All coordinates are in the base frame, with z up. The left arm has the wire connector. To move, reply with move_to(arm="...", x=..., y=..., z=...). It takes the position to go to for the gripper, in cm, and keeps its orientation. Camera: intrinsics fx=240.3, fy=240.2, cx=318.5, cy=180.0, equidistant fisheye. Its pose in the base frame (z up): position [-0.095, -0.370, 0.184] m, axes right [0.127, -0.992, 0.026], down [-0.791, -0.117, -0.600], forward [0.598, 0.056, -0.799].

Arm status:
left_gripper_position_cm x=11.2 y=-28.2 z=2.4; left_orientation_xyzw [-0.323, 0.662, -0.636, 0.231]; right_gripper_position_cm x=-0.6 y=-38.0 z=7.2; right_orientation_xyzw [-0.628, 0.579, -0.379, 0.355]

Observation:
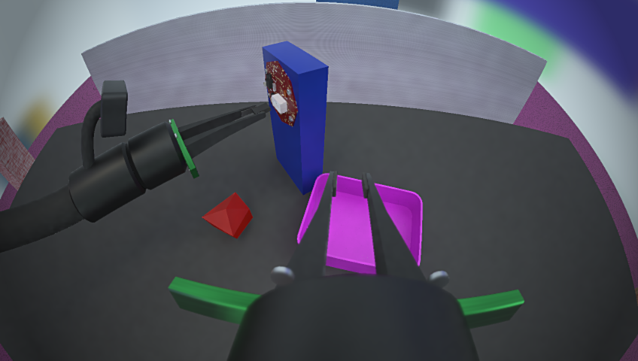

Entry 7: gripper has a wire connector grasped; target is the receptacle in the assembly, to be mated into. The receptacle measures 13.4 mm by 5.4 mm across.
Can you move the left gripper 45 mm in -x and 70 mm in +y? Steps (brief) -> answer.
Now at x=11.2 y=-28.2 z=2.4
Move by x=-4.5 y=7.0 z=0.0
x: 11.2 - 4.5 = 6.7
y: -28.2 + 7.0 = -21.2
z: 2.4 + 0.0 = 2.4
So: move_to(arm="left", x=6.7, y=-21.2, z=2.4)
